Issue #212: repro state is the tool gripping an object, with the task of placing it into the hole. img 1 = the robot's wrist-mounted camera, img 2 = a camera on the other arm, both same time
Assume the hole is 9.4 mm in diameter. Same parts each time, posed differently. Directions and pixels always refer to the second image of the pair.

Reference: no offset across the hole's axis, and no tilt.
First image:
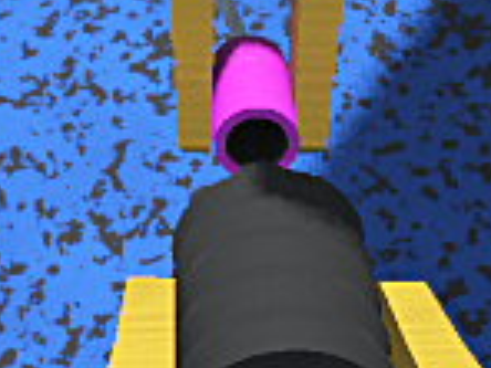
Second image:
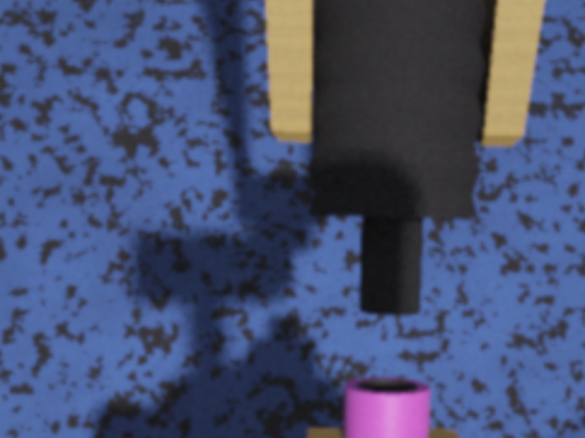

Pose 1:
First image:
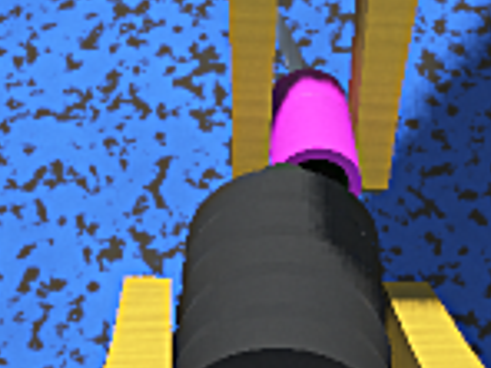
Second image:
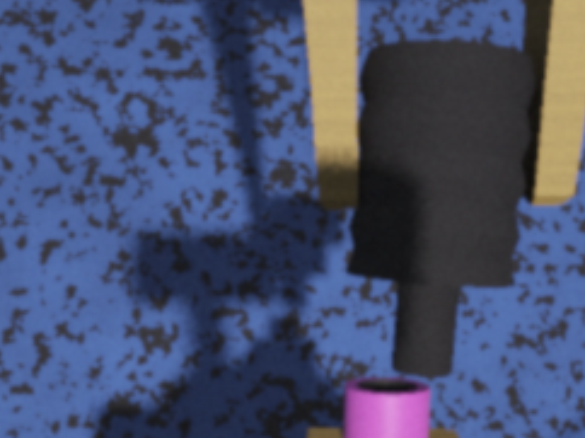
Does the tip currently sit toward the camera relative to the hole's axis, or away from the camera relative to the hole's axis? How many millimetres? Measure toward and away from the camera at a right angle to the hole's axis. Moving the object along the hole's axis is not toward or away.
toward, 0.4 mm
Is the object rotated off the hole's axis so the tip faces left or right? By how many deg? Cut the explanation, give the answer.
left, 3°
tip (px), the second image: (421, 371)
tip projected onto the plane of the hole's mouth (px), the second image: (420, 387)
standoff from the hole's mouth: 2.4 mm

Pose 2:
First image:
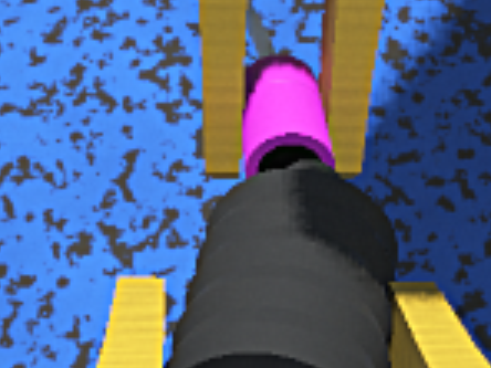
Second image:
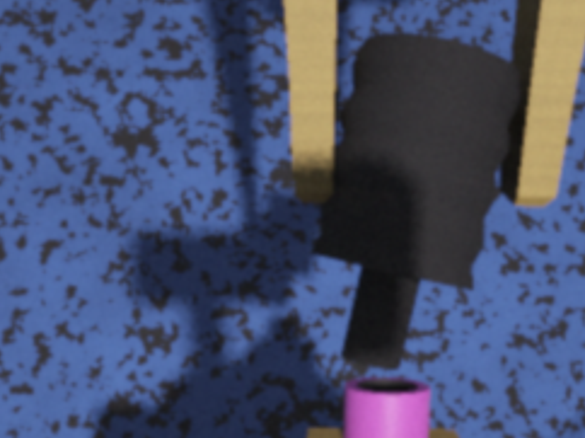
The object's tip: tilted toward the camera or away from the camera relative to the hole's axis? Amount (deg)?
toward, 3°
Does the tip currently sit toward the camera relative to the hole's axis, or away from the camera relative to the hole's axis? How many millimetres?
toward, 0.2 mm
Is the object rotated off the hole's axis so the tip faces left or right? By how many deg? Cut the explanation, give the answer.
left, 12°
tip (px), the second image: (369, 362)
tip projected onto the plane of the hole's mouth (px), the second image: (369, 385)
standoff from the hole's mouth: 3.5 mm

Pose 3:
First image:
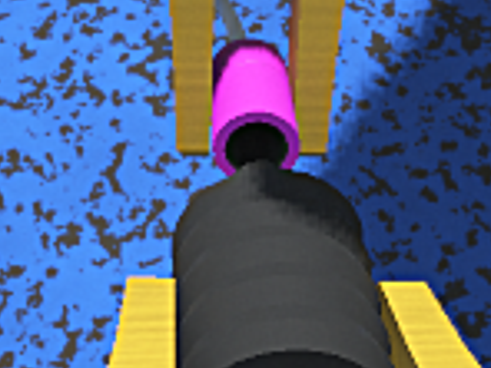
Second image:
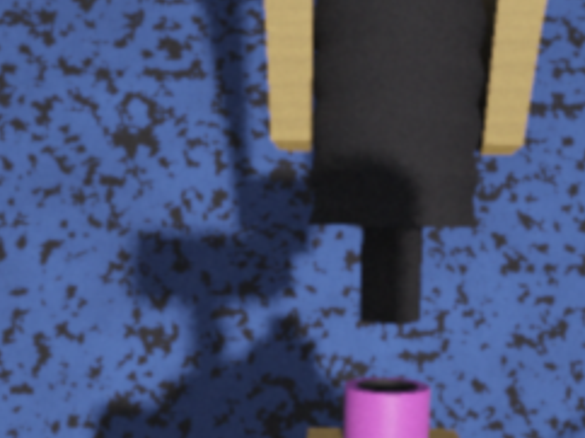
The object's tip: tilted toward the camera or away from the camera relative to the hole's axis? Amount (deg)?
0°
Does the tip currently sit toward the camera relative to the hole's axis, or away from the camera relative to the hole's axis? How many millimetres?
0.0 mm
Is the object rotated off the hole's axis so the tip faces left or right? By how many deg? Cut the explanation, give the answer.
0°
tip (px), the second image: (389, 320)
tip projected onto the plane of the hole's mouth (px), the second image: (387, 385)
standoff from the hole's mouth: 9.9 mm

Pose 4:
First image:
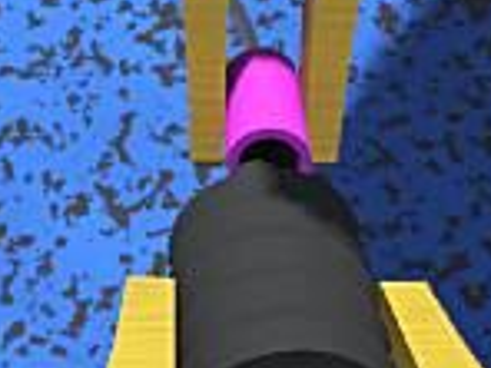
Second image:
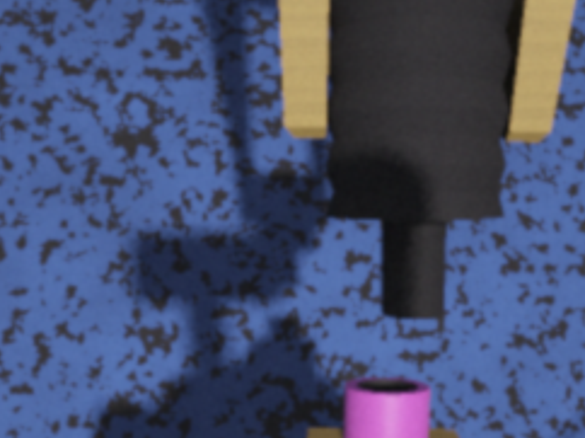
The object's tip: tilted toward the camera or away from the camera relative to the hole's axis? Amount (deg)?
away, 3°
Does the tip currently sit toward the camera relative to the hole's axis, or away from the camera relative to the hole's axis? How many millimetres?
toward, 3.9 mm
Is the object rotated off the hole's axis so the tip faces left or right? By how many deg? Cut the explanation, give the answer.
right, 1°
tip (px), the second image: (412, 314)
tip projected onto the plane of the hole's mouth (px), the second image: (409, 392)
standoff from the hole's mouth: 11.4 mm
